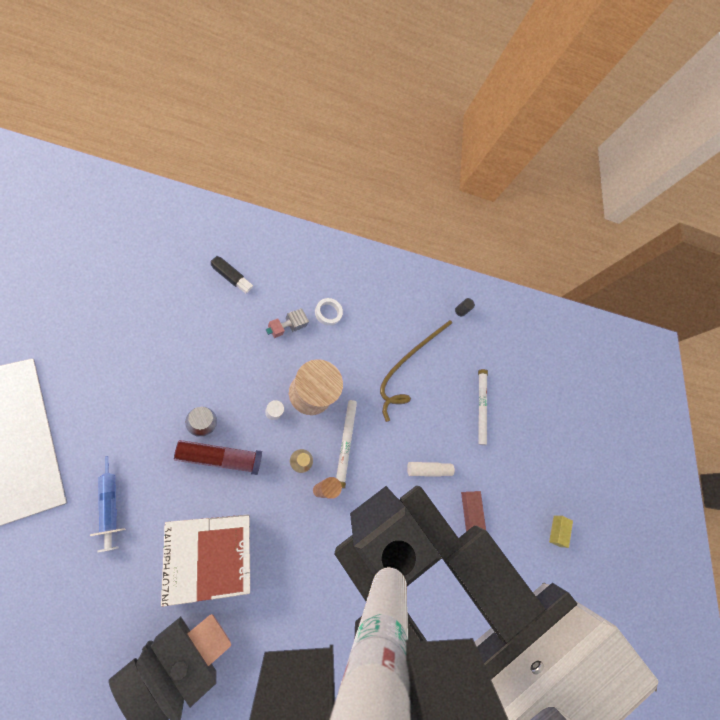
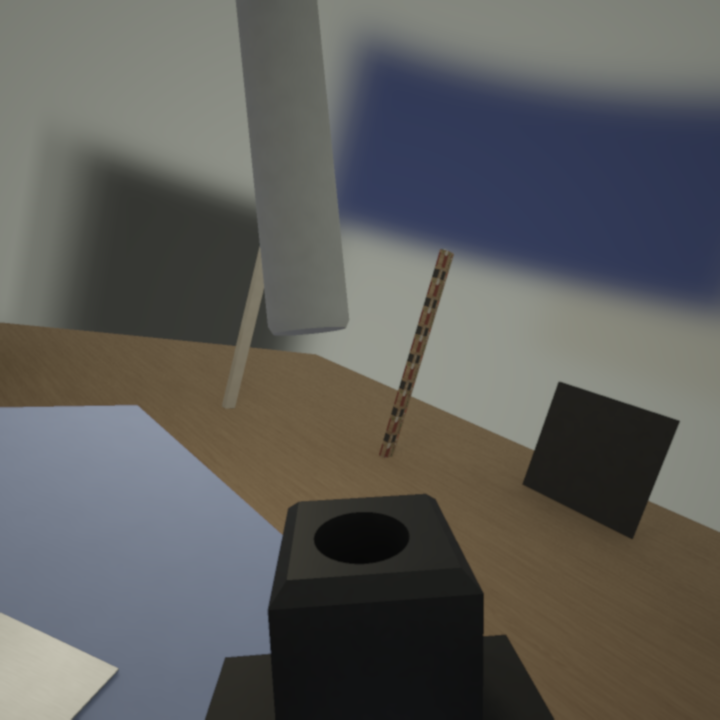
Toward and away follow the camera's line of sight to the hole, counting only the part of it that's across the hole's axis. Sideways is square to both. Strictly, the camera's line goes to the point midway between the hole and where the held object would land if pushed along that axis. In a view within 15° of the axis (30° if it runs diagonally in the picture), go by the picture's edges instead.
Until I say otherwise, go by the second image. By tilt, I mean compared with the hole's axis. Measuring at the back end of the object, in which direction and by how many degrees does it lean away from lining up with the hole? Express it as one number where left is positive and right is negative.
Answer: +3°

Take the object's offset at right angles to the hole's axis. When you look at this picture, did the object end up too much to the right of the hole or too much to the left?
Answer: left

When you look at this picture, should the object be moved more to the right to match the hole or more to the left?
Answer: right

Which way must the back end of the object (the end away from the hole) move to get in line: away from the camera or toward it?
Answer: Toward it

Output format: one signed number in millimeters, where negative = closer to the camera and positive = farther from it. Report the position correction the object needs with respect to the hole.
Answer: -3.1

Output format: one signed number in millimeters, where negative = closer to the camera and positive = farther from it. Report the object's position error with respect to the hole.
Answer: 3.1
